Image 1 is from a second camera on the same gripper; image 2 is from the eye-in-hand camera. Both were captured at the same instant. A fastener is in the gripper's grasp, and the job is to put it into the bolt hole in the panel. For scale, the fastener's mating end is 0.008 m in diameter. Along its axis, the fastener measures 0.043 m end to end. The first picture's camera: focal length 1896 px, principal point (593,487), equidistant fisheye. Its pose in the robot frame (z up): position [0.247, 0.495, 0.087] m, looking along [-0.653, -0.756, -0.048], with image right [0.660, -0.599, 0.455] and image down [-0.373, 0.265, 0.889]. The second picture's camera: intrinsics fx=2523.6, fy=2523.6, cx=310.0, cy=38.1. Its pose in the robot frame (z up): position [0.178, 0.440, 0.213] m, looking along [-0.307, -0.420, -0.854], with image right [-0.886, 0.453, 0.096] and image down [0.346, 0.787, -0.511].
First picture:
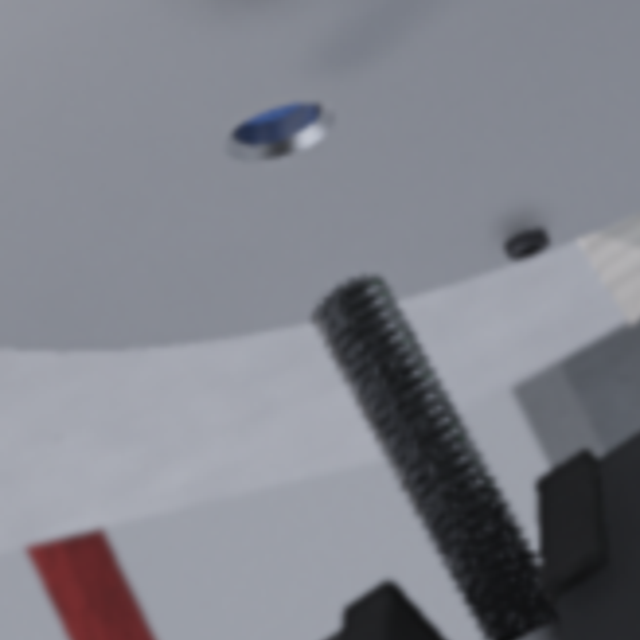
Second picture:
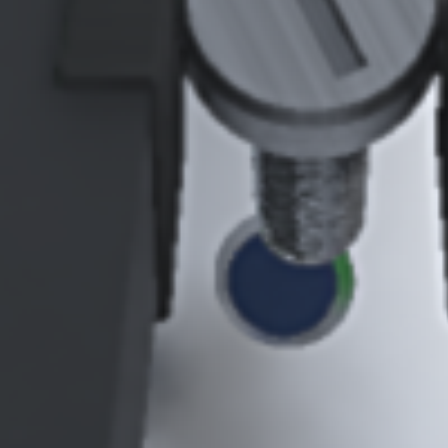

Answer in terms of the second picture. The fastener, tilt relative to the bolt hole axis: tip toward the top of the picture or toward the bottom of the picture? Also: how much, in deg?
Up, 0.9°
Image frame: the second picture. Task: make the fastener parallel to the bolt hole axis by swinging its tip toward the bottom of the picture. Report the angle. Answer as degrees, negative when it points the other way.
0.9
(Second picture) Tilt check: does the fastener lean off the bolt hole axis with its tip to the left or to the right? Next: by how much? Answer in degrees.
Right, 10.3°
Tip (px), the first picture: (346,297)
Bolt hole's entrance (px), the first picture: (280,132)
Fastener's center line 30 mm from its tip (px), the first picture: (501,579)
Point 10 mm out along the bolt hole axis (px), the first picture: (310,226)
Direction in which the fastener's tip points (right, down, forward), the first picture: [-0.48, -0.84, 0.25]
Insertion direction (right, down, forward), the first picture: [-0.33, -0.92, 0.19]
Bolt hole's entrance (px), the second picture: (284,277)
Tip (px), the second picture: (310,212)
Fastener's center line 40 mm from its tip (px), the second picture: (311,12)
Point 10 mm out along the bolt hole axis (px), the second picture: (308,242)
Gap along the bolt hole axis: 18.0 mm
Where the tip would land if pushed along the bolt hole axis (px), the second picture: (268,279)
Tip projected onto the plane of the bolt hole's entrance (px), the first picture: (290,125)
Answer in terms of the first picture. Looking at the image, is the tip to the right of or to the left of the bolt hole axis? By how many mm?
Right, 1.1 mm
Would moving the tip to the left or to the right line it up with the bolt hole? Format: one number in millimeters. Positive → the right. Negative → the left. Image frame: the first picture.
-1.1
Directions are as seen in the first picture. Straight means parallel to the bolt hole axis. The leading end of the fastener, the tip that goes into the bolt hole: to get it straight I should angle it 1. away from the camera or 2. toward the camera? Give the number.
2
